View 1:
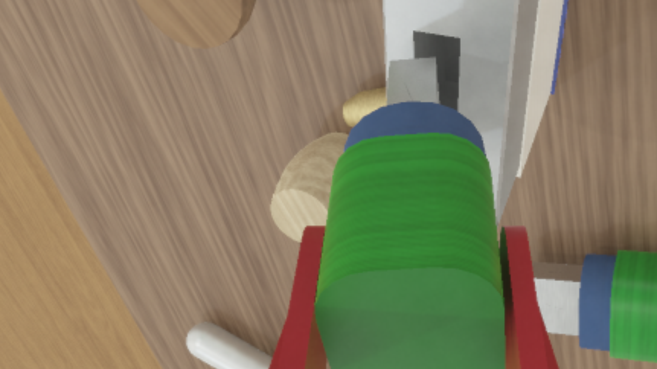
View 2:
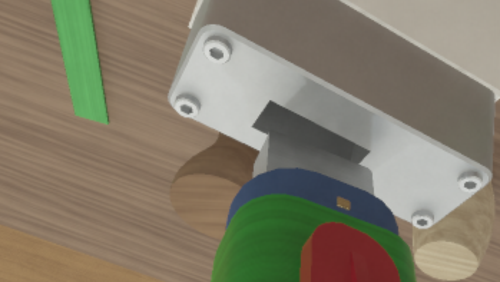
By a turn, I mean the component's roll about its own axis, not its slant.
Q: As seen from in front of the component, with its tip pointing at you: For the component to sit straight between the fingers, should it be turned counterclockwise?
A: yes

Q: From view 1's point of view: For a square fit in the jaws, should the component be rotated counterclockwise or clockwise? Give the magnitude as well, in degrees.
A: clockwise, 5°

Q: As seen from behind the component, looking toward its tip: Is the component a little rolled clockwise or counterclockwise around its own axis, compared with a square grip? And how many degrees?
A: counterclockwise, 5°
